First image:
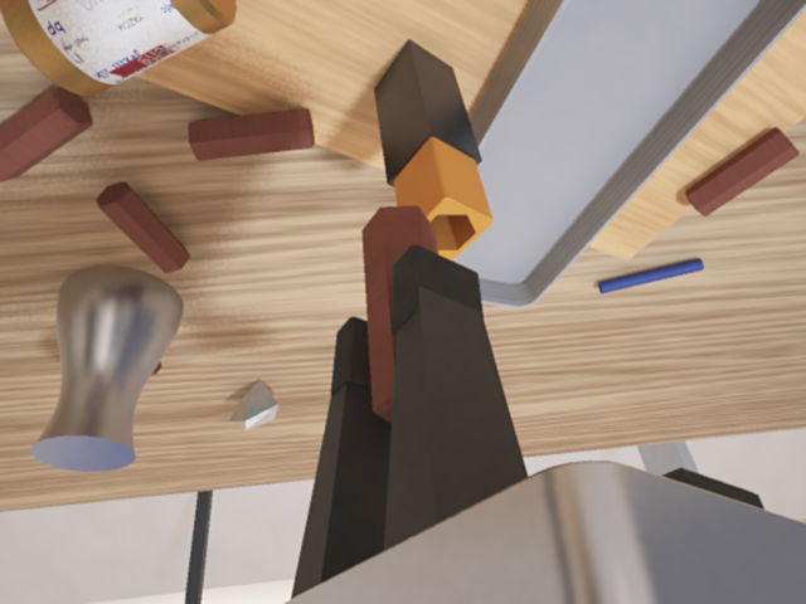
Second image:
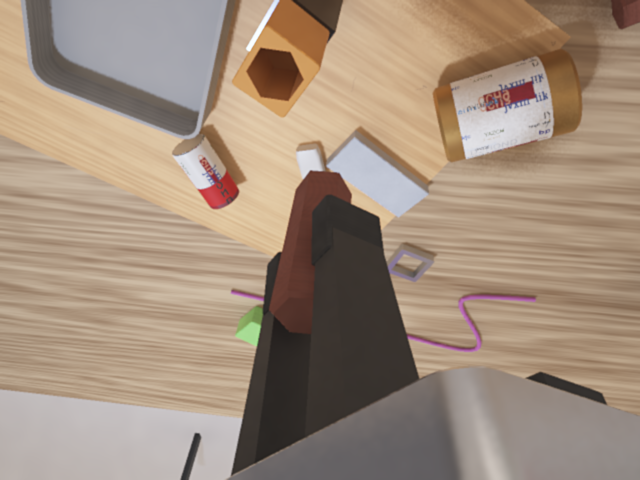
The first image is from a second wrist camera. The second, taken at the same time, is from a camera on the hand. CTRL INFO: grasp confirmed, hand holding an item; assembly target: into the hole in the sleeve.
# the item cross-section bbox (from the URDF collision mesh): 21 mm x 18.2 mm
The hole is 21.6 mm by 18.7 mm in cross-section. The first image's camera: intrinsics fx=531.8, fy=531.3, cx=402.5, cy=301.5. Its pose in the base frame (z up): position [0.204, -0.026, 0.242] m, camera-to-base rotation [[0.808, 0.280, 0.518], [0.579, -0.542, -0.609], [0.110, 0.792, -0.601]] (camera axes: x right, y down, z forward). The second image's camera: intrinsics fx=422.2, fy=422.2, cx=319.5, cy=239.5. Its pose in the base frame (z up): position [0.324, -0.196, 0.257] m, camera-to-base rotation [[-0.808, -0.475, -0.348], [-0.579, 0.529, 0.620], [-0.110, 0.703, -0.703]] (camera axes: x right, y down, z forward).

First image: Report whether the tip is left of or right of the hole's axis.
left
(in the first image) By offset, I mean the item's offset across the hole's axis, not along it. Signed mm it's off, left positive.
16 mm
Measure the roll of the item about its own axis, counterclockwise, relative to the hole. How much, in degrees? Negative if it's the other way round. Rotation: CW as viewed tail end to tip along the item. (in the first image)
4
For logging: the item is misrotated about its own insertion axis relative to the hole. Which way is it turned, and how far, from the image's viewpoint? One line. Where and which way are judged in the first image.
counterclockwise 4 degrees
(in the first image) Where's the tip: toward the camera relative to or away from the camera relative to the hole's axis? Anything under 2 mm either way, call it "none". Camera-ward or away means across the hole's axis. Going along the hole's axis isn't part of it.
toward
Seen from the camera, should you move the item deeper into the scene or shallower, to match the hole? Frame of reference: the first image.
Deeper
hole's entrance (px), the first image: (448, 233)
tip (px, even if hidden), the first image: (397, 226)
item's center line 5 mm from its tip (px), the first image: (399, 239)
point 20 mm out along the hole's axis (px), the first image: (457, 274)
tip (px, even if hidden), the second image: (323, 189)
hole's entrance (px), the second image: (274, 75)
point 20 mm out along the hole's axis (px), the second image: (263, 101)
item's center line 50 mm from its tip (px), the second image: (309, 293)
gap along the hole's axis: 26 mm
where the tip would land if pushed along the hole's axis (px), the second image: (330, 151)
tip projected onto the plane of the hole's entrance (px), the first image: (389, 169)
